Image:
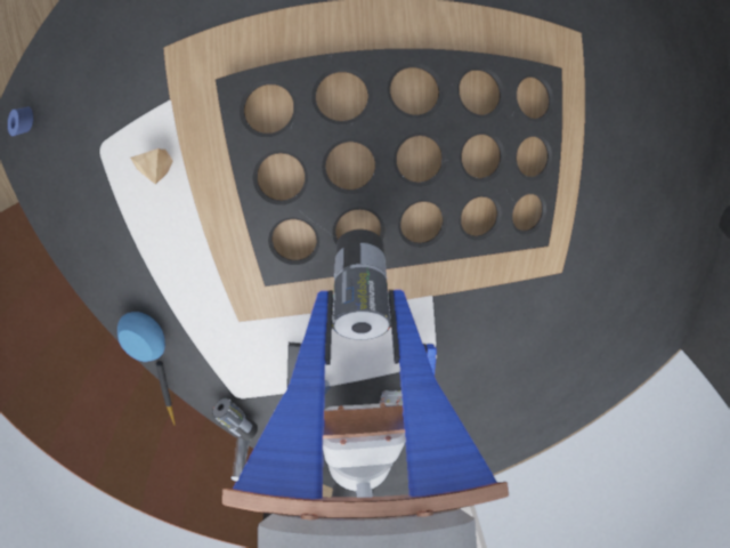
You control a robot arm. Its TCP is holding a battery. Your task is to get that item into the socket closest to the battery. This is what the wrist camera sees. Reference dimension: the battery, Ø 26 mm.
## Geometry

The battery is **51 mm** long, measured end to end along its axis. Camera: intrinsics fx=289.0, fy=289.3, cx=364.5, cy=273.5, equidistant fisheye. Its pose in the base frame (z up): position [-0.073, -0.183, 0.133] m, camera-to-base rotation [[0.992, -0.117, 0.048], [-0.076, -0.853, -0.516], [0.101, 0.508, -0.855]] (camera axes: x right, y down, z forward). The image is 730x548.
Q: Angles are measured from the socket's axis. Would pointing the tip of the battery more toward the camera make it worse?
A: Yes
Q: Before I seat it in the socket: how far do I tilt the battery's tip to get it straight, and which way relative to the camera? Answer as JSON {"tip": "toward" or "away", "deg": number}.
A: {"tip": "away", "deg": 18}
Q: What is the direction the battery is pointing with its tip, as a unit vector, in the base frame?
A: [0.09, 0.31, -0.95]
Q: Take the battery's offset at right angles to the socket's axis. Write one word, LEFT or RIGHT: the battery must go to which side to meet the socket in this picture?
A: RIGHT
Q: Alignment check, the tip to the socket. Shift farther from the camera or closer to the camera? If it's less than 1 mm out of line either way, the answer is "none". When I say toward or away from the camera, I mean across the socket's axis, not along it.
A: closer
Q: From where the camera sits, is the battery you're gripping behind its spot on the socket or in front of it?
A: Behind
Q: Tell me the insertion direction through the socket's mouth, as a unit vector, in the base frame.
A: [0.00, 0.00, -1.00]
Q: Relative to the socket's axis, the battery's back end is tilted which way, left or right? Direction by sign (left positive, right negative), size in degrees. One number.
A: 7
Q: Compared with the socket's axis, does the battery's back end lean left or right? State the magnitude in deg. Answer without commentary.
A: left, 7°
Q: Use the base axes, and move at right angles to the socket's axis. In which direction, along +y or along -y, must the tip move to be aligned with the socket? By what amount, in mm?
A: +y, 3 mm
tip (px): x=359, y=246
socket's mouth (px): x=358, y=232
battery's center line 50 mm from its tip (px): x=361, y=326
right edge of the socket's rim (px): x=381, y=227
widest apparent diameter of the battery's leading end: 47 px
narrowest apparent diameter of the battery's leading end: 34 px
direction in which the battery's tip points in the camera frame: [-0.03, -0.76, 0.65]
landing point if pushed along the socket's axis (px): x=358, y=237
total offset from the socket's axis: 3 mm
